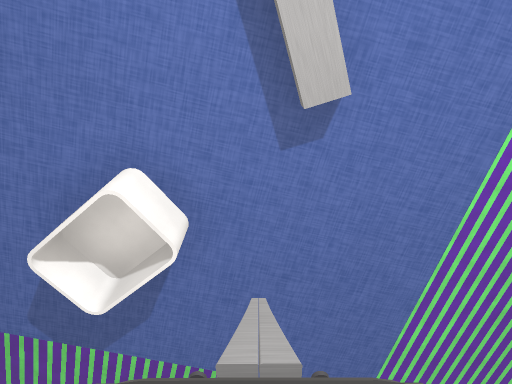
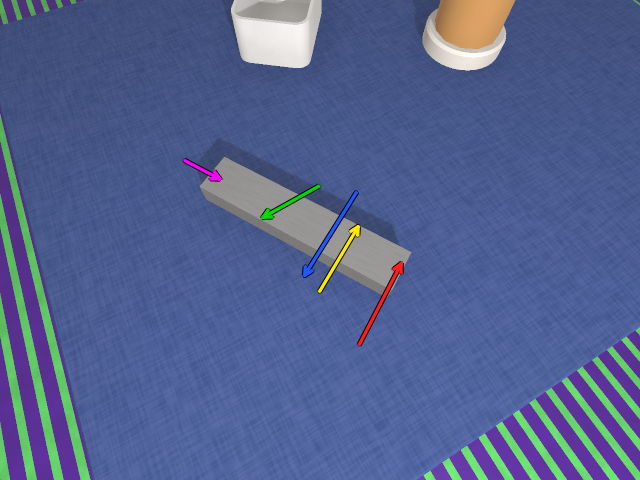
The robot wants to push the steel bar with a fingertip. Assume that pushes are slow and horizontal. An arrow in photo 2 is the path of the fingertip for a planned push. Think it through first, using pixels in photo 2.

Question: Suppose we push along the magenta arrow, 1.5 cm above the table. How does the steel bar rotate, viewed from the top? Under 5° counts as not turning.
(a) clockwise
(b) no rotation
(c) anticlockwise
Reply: Center of mass: (301, 224)
Path: (184, 160) to (219, 178)
The line of the push goes through the center of mass.
That leaves almost no lever to turn it.
Answer: b
